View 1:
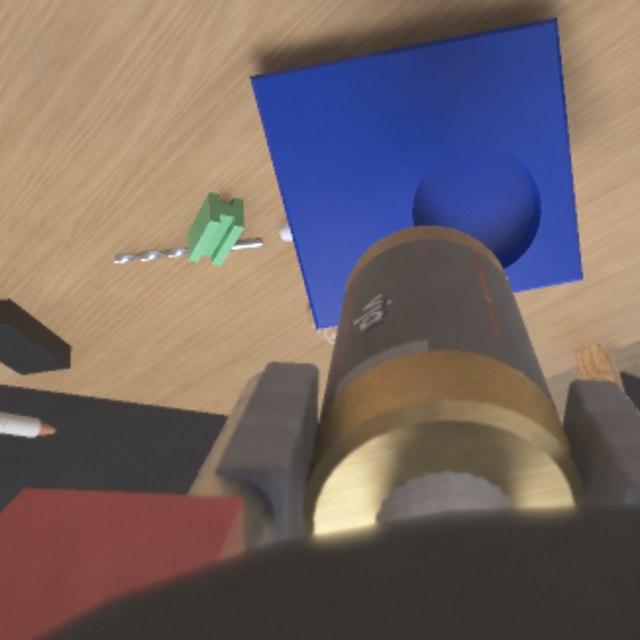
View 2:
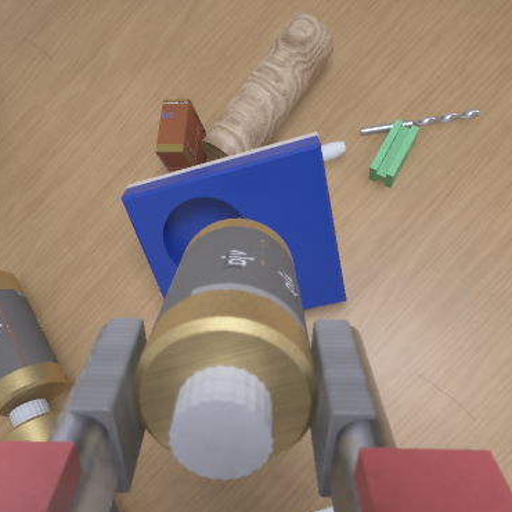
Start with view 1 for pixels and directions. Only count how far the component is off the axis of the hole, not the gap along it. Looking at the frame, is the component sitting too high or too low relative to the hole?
Too low
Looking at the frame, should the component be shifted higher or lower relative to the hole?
Higher
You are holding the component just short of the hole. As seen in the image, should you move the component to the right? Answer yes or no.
Yes
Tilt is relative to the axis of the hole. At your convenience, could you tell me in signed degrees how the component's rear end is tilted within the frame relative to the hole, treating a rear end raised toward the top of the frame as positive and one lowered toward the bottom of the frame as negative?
-7°
